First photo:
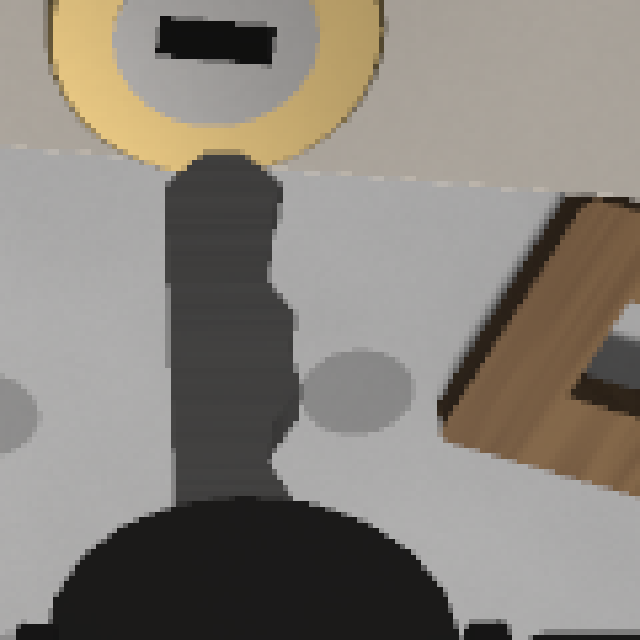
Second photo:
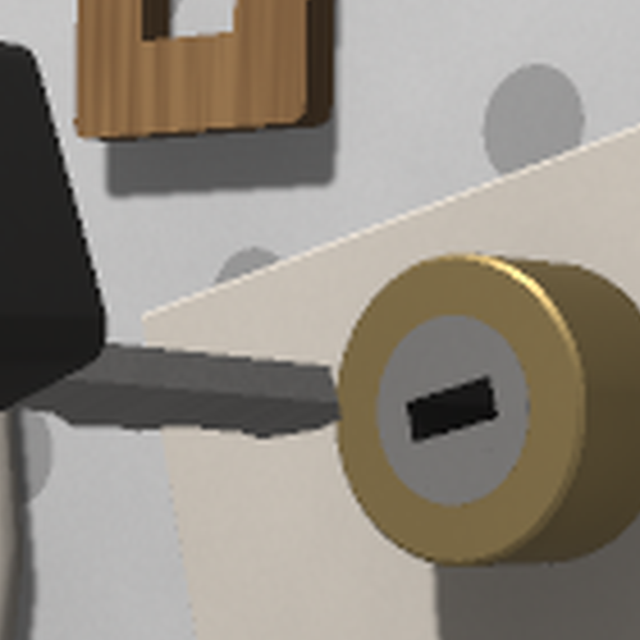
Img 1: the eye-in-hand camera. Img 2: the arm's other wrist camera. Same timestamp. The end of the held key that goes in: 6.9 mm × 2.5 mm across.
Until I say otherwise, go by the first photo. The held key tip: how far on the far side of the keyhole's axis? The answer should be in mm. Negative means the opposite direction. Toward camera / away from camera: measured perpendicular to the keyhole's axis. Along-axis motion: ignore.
0
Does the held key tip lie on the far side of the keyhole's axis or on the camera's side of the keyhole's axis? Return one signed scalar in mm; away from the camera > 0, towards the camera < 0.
0
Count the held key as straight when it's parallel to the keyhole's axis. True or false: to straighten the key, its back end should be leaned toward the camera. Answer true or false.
true
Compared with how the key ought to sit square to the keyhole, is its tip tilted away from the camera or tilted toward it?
Toward it
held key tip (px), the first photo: (222, 167)
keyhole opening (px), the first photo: (216, 40)
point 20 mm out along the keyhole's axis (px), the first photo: (227, 237)
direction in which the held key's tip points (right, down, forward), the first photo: [-0.02, -0.72, 0.69]
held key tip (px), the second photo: (325, 406)
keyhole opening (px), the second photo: (451, 409)
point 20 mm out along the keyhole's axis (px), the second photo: (256, 404)
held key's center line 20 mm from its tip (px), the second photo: (102, 386)
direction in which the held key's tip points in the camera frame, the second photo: [0.68, 0.07, 0.73]
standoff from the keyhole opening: 13 mm
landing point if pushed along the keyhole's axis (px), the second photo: (452, 409)
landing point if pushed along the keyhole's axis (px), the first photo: (215, 40)
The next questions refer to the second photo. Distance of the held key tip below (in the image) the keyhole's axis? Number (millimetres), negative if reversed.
0
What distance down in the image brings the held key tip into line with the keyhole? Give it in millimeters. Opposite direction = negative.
0
